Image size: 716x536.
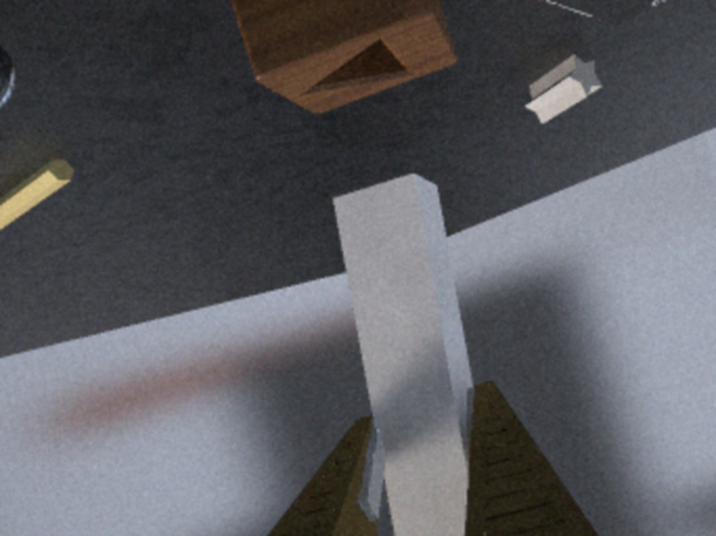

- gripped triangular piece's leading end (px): (394, 186)
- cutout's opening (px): (365, 70)
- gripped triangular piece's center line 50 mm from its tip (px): (438, 429)
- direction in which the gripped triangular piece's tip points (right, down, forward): [-0.18, -0.98, -0.02]
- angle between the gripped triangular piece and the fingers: 63°
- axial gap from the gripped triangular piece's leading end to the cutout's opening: 26.0 mm
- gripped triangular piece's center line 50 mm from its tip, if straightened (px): (469, 424)
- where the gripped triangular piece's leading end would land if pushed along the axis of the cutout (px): (355, 63)
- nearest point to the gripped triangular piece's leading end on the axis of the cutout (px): (402, 188)
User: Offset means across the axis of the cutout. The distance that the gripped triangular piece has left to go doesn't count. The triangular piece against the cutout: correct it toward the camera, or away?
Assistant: away
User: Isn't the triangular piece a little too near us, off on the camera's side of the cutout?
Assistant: Yes
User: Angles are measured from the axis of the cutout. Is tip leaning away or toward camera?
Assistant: toward
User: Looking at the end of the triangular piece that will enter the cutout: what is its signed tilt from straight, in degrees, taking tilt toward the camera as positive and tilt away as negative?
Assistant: 2°
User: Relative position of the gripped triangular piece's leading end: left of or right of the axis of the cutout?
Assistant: left
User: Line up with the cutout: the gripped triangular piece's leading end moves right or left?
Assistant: right
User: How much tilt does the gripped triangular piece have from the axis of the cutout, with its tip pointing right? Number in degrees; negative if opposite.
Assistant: 7
